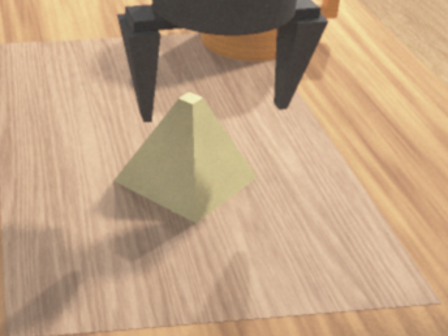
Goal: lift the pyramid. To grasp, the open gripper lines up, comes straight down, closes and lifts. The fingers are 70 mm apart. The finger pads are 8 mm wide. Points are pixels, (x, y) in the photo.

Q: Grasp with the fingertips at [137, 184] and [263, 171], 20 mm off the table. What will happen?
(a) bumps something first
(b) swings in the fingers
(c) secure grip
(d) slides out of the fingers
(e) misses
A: d
